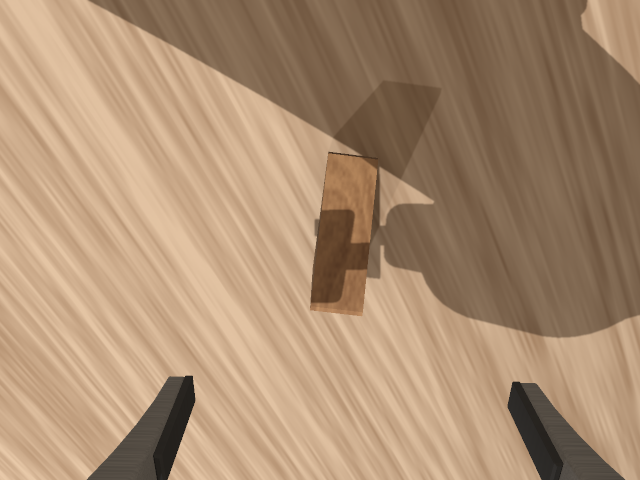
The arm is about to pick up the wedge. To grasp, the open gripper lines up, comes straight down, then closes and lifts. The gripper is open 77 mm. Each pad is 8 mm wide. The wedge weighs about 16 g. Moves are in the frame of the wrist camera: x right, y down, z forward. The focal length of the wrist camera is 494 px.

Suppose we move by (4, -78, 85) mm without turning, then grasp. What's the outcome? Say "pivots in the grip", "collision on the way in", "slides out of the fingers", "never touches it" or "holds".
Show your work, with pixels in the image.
Open fingertips: (256, 141) and (441, 143)
Their height above the table: 10 mm
Way in: clear.
Between the pads: nothing. They close 14 mm to the side of it.
Answer: never touches it

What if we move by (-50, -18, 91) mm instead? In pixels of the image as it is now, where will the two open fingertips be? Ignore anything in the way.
(132, 282) and (311, 285)

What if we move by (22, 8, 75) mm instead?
(297, 350) and (491, 353)
